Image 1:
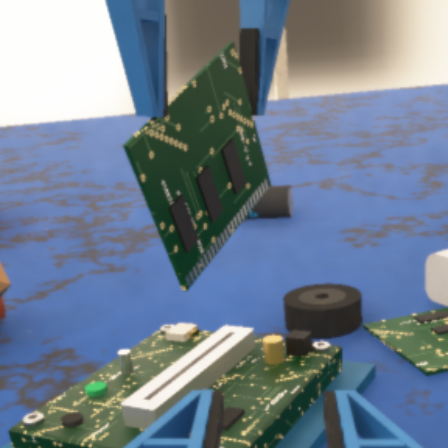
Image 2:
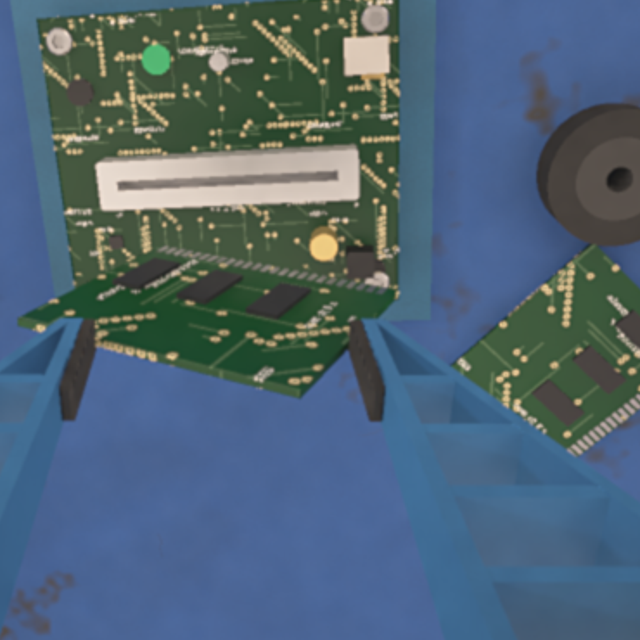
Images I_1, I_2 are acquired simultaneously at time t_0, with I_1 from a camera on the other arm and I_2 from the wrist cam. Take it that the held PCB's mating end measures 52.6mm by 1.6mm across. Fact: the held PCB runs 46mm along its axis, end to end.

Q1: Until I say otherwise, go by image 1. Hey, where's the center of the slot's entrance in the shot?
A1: (193, 362)

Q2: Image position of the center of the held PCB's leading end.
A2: (229, 235)

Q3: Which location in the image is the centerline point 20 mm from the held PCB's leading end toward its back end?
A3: (210, 177)

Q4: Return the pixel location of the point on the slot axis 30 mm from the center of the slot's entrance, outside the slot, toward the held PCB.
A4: (180, 271)

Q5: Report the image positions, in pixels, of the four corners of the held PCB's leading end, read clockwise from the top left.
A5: (266, 186), (270, 186), (188, 290), (183, 289)

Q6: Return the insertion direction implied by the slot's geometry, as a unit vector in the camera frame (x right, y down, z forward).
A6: [0.07, 0.89, 0.45]

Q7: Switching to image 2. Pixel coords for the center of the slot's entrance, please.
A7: (225, 181)

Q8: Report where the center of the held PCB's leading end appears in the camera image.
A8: (271, 269)

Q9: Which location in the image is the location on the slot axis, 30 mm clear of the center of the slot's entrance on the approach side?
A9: (209, 210)

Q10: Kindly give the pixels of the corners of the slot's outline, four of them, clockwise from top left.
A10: (116, 181), (338, 170), (338, 180), (117, 191)

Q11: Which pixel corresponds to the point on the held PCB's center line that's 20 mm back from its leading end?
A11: (224, 302)

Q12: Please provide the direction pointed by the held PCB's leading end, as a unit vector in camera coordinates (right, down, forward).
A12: [0.48, -0.35, 0.80]

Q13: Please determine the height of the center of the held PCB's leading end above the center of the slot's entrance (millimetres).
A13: 37.9

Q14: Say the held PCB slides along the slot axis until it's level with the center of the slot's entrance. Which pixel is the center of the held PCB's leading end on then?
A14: (281, 222)

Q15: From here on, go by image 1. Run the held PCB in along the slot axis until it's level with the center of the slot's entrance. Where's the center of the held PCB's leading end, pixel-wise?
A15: (241, 350)

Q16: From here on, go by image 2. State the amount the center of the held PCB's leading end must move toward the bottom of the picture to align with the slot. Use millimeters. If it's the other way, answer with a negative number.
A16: -9.7

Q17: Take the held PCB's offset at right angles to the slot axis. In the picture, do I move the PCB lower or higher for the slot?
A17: Move it higher in the picture.

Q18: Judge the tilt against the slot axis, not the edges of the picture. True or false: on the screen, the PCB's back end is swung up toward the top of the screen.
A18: False

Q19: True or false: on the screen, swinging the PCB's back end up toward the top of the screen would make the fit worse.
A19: False

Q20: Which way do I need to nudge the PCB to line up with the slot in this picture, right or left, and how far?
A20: Left, 13.6 mm

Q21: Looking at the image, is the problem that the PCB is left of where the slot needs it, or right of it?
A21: It's right of it.

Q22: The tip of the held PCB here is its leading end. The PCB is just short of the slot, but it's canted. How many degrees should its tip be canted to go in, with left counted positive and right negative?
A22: +22°

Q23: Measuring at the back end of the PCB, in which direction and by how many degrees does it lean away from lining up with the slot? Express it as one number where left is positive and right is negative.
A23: +22°

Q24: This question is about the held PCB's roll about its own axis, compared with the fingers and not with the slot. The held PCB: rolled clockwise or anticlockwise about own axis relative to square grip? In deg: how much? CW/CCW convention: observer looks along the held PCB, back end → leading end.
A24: 0 deg

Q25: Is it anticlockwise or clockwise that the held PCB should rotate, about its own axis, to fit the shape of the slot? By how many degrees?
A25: 5 deg anticlockwise

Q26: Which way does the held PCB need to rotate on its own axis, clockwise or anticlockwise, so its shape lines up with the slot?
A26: anticlockwise

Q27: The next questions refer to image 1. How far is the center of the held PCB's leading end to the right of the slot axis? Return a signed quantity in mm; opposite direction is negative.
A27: 15.8
